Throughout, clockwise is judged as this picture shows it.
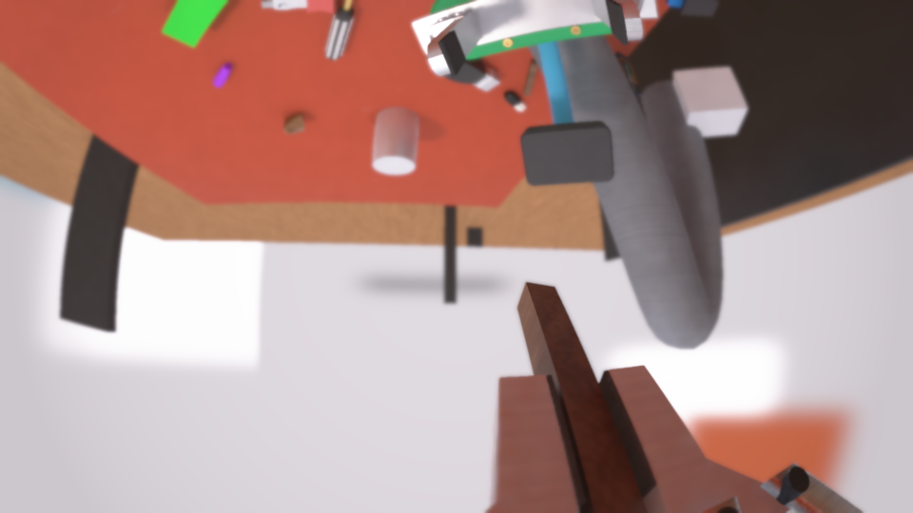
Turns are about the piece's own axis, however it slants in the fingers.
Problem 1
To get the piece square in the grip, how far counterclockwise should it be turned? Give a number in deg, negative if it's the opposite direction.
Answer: 11
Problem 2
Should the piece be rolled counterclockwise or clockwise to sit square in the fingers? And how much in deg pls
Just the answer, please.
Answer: Counterclockwise, 11°
